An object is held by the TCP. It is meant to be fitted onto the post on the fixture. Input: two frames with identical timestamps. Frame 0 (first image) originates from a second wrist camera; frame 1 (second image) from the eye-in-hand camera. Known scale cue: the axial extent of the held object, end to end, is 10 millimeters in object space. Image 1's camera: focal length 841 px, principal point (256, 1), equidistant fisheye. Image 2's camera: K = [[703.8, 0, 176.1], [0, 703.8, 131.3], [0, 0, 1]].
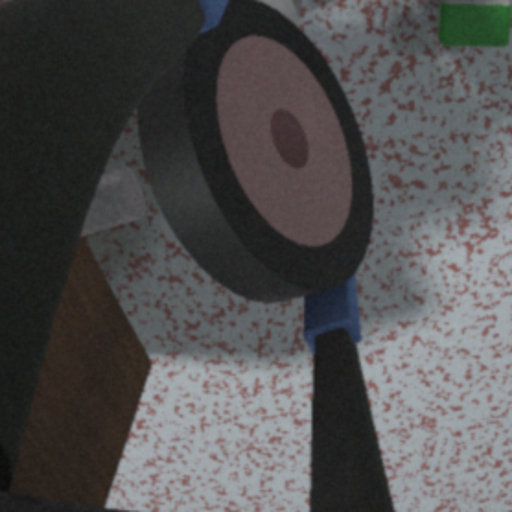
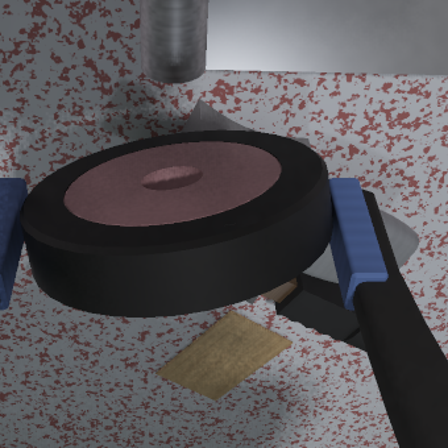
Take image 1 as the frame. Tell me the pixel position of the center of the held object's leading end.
(241, 157)
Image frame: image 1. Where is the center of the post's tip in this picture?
(132, 192)
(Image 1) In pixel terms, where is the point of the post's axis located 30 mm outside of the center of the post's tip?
(296, 137)
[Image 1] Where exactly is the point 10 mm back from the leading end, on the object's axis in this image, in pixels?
(289, 138)
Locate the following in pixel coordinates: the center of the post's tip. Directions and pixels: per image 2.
(173, 66)
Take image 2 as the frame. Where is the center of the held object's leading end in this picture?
(171, 177)
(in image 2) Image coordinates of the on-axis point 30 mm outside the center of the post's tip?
(171, 219)
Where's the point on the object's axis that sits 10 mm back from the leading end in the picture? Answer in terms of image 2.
(180, 233)
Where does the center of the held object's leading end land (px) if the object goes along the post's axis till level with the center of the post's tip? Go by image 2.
(172, 68)
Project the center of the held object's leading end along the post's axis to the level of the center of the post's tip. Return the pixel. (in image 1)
(132, 194)
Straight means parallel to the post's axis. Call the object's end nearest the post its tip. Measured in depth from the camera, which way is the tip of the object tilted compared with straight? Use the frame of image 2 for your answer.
Away from the camera
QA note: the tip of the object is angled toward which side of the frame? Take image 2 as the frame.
Left
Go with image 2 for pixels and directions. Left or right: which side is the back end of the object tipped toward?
Right
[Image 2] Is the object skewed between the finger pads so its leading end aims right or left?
left
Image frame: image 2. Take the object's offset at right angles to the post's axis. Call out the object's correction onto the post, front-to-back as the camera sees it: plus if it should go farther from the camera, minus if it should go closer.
+0.6 mm
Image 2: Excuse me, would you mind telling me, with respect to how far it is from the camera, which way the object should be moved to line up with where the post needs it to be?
Farther from the camera
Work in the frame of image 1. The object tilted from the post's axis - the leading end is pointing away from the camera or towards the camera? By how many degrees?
21° away
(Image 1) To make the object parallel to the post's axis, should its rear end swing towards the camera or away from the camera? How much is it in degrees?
21° away
